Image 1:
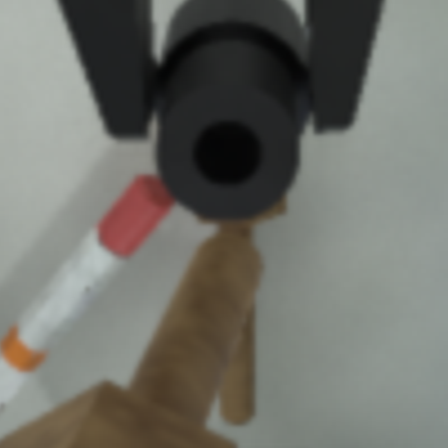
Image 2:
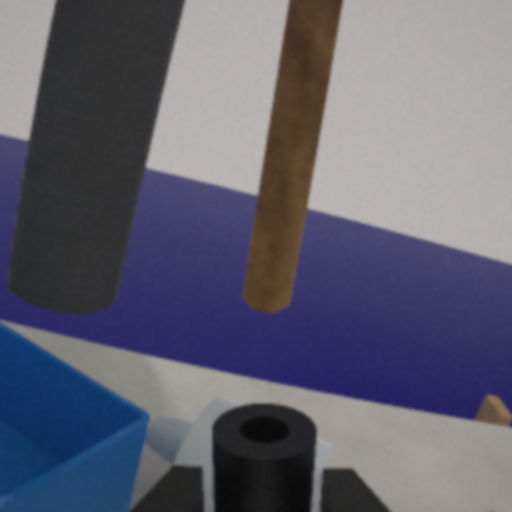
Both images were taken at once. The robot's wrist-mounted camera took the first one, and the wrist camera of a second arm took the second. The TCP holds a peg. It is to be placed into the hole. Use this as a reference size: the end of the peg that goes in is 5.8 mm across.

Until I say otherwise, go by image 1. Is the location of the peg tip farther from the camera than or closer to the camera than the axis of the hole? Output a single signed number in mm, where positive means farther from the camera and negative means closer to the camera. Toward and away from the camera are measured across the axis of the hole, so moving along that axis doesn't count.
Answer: 4.5
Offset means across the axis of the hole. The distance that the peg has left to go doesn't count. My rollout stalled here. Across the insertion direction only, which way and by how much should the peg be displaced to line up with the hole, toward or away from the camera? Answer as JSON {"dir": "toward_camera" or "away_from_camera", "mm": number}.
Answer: {"dir": "toward_camera", "mm": 4.5}
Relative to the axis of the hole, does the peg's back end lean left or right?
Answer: left
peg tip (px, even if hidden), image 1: [229, 262]
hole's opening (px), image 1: [227, 153]
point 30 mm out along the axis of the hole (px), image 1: [217, 283]
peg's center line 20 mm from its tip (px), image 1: [182, 368]
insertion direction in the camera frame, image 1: [0.09, -0.23, 0.97]
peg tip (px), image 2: [264, 305]
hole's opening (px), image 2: [264, 429]
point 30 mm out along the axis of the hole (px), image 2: [269, 187]
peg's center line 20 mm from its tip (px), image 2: [292, 141]
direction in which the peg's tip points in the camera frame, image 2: [-0.15, 0.93, 0.33]
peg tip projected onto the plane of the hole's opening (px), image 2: [262, 410]
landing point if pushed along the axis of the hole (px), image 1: [233, 202]
